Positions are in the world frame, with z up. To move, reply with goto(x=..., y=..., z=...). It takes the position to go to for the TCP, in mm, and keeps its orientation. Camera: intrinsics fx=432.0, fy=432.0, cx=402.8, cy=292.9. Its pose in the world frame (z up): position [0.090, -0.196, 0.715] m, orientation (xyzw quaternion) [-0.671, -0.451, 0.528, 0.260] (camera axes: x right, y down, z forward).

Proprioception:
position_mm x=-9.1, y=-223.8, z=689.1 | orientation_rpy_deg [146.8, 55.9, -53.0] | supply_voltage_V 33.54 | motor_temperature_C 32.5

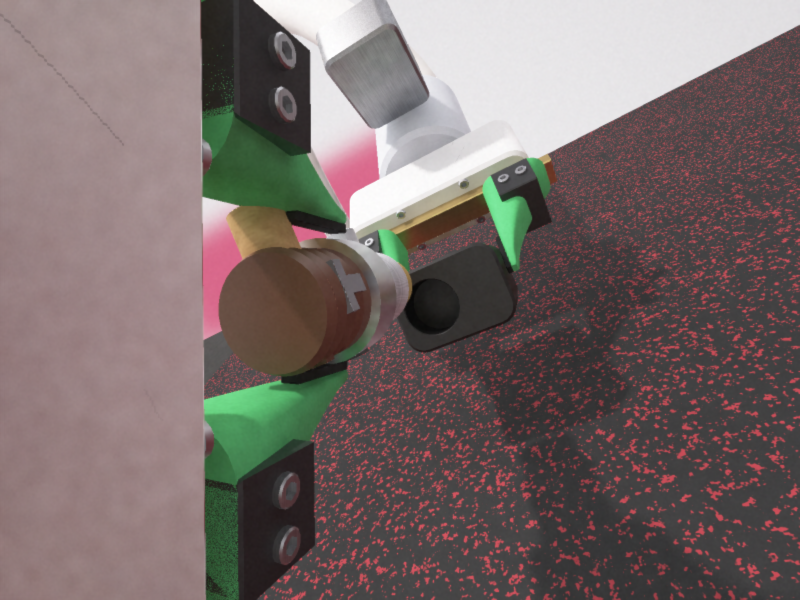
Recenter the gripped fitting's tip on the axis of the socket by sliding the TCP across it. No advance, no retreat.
goto(x=-3.4, y=-217.2, z=677.0)
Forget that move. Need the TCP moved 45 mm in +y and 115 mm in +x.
goto(x=105.9, y=-178.8, z=689.1)
